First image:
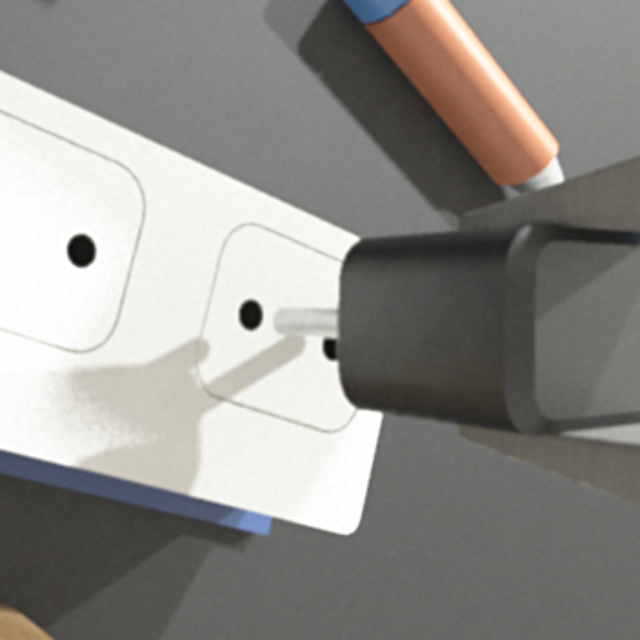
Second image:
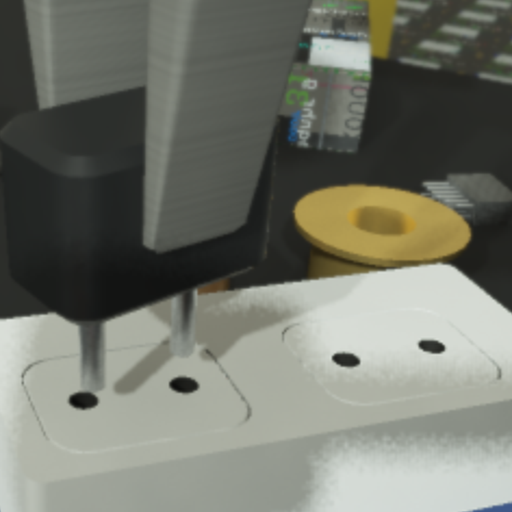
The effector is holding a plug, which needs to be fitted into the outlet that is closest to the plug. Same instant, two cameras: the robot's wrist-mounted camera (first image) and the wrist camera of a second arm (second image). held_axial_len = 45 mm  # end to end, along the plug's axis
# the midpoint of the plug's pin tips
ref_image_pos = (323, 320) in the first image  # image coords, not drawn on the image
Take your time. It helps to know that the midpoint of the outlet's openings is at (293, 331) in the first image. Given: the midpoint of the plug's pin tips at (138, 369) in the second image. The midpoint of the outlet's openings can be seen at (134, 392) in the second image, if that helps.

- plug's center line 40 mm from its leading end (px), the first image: (581, 327)
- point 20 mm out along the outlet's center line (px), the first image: (390, 334)
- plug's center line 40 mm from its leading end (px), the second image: (141, 147)
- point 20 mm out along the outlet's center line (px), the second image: (139, 293)
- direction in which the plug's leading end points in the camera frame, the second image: [-0.01, 0.80, 0.60]
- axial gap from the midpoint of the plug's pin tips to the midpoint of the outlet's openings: 6.2 mm
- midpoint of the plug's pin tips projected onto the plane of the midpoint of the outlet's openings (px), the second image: (137, 398)
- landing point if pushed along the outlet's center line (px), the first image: (296, 320)
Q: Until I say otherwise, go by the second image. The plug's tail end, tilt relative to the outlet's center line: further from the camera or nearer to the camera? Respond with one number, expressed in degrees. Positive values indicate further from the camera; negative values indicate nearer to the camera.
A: -1
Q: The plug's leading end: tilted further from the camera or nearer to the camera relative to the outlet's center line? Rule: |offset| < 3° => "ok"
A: ok
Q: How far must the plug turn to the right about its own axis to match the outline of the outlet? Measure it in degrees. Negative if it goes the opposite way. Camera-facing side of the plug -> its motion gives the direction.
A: -17
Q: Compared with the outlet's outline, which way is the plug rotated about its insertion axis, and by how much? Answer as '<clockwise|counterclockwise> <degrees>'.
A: counterclockwise 17
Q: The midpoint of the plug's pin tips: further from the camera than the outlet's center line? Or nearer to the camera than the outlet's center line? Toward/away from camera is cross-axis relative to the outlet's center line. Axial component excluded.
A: nearer
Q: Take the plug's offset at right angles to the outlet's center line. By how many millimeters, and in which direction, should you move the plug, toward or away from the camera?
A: 1.9 mm away from the camera
